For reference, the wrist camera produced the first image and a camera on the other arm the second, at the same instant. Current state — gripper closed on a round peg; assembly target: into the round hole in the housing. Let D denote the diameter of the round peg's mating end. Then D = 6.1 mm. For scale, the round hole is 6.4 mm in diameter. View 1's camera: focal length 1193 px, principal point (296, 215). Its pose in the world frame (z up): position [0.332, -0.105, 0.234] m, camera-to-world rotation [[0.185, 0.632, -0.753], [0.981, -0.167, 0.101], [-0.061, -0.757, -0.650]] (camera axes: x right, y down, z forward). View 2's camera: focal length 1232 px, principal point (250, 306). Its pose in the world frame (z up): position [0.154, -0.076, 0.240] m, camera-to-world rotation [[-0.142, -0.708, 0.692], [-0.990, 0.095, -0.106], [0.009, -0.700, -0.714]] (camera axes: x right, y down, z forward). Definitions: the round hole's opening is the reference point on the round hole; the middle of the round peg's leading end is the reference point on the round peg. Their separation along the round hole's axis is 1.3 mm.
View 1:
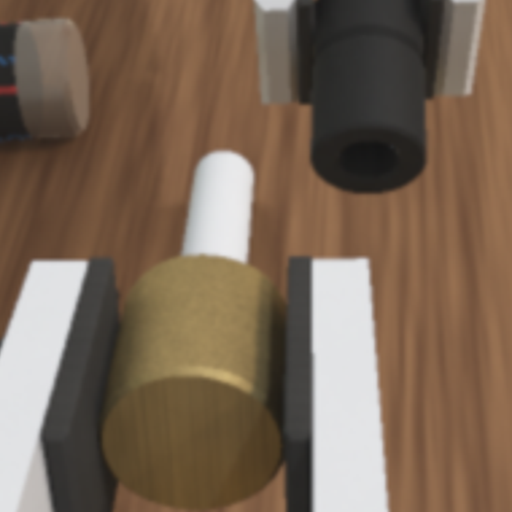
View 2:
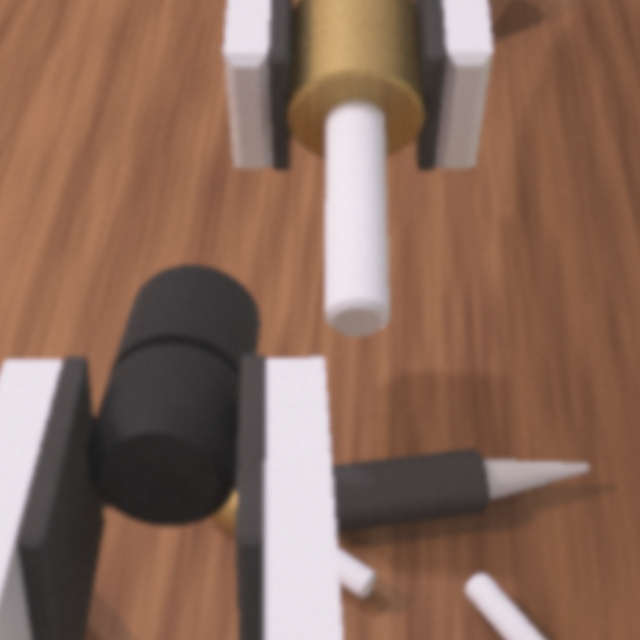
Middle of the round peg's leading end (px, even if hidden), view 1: (224, 174)
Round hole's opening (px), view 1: (368, 162)
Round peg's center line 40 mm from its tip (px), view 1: (193, 428)
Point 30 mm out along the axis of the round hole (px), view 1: (370, 423)
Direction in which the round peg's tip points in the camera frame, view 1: [0.01, -0.52, 0.85]
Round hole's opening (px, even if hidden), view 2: (196, 319)
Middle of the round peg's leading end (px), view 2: (357, 322)
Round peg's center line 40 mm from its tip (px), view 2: (354, 31)
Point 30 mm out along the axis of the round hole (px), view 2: (227, 183)
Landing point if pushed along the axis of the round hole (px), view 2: (357, 329)
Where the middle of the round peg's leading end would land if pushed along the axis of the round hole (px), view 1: (225, 164)
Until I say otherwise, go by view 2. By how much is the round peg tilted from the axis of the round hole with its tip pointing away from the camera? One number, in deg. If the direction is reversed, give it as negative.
24
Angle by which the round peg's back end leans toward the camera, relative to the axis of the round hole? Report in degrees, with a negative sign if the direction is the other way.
24
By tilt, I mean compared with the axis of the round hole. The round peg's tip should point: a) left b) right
a
